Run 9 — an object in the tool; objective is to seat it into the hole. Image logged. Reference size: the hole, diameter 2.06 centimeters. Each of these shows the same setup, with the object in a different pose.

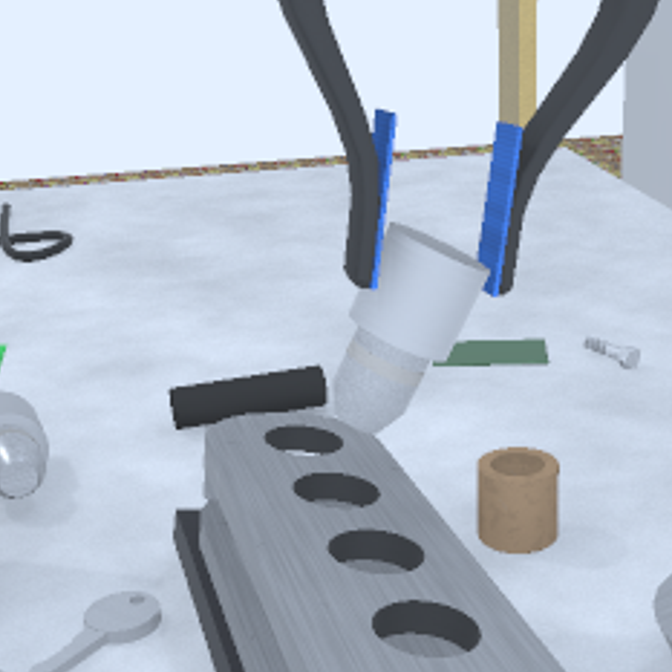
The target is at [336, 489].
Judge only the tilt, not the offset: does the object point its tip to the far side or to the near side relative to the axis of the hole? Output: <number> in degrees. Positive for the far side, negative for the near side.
-4
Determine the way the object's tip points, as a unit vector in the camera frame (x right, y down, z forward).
[-0.42, 0.86, 0.29]

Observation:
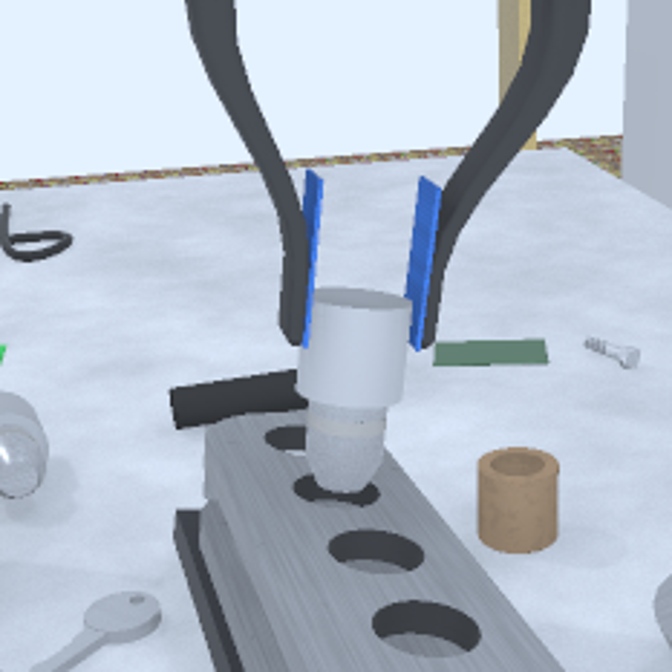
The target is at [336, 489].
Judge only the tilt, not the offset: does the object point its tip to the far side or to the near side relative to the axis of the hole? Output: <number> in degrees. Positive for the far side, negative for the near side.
-4
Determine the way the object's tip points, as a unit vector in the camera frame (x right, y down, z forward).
[-0.09, 0.95, 0.31]

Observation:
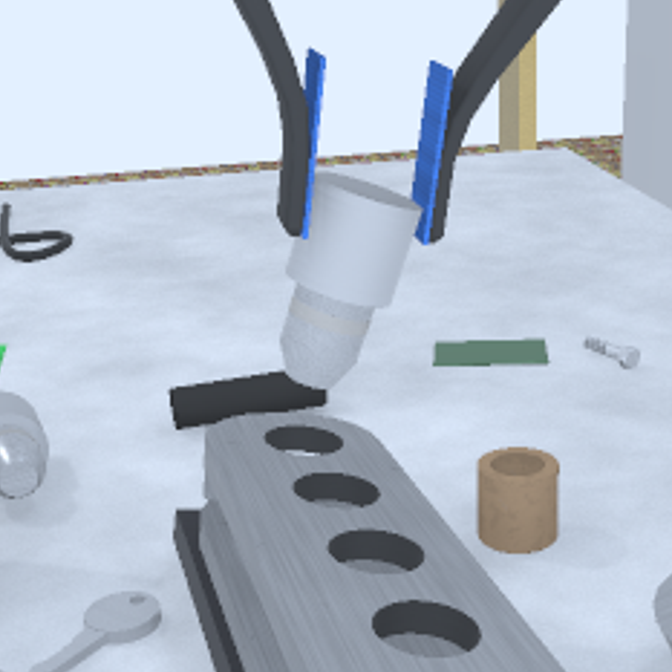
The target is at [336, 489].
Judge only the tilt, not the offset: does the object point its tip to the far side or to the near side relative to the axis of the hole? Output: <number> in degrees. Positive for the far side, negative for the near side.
-1
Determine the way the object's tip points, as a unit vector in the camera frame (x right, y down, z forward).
[-0.31, 0.89, 0.34]

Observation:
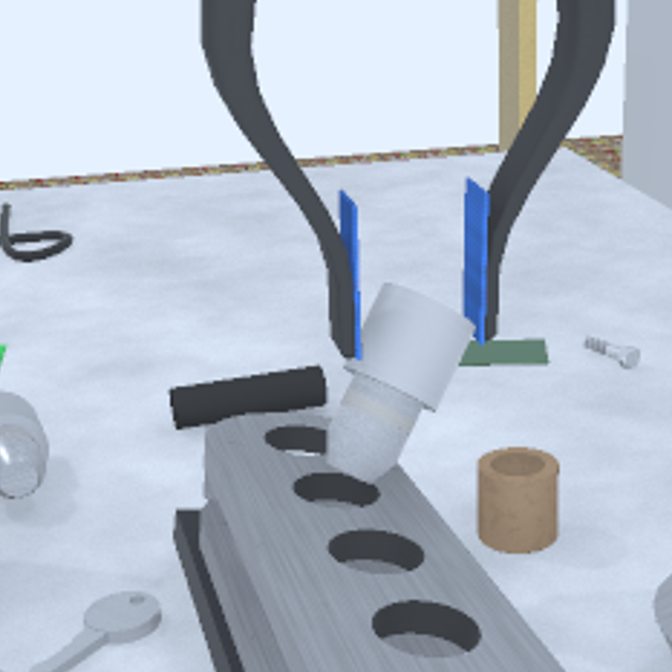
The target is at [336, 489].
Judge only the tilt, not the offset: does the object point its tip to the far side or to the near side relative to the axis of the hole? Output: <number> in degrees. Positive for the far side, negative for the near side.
-22
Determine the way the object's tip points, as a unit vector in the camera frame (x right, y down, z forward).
[-0.43, 0.90, -0.01]

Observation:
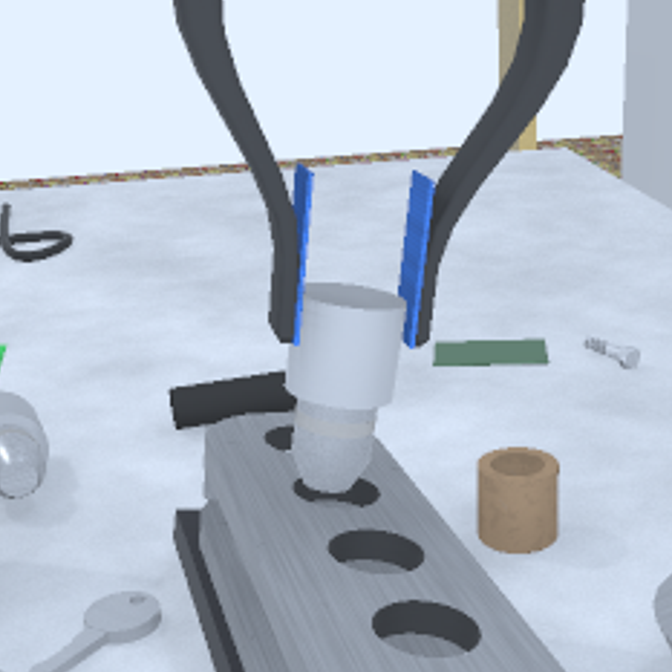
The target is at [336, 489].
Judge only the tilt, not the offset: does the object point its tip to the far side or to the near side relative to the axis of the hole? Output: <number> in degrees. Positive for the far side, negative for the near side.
-2
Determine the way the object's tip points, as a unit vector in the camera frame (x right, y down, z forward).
[-0.14, 0.93, 0.34]

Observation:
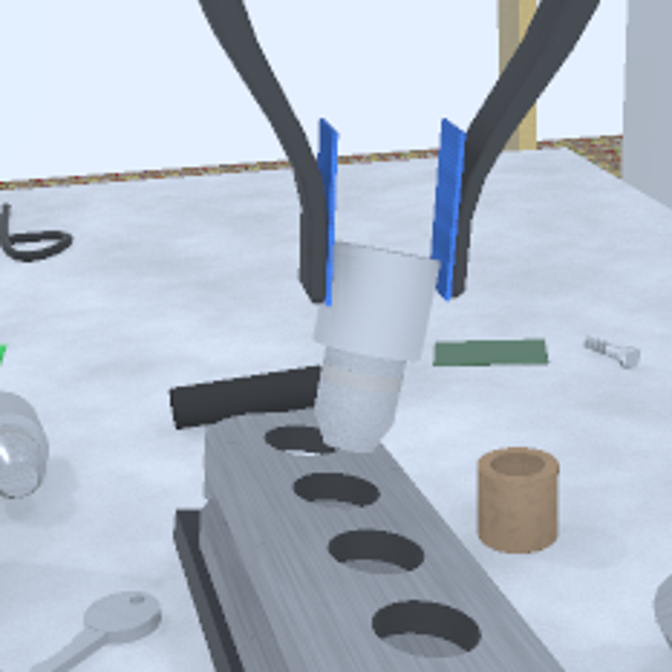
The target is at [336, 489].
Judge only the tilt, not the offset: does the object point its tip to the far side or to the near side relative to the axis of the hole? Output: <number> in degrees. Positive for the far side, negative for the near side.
-10
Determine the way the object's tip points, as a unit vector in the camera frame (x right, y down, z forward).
[-0.19, 0.96, 0.19]

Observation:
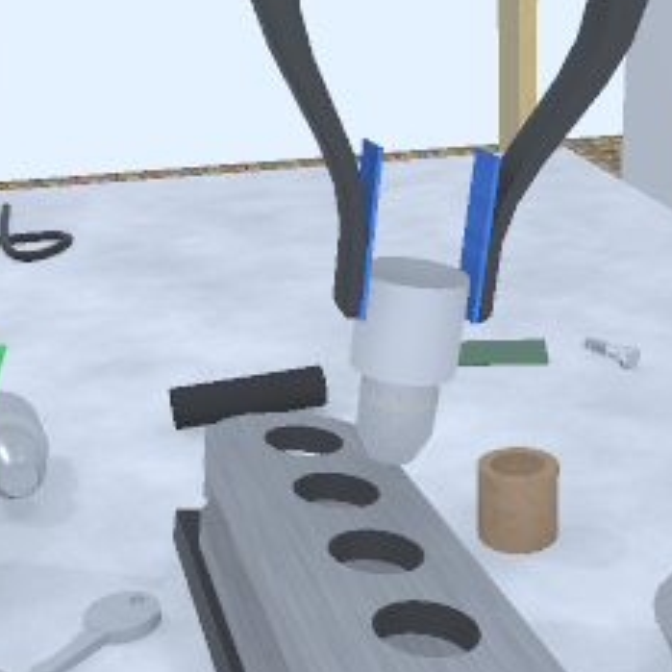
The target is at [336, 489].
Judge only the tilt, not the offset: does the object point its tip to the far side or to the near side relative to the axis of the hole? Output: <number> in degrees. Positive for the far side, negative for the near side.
3
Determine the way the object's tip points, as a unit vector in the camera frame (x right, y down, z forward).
[-0.12, 0.90, 0.41]

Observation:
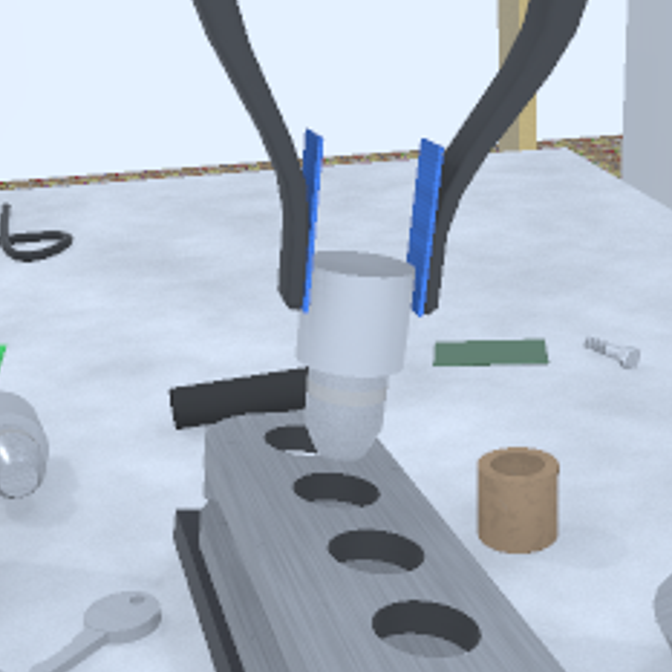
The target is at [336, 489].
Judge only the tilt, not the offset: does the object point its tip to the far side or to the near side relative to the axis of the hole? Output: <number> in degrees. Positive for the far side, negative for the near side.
0
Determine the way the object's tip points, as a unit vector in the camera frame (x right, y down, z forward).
[-0.11, 0.92, 0.37]
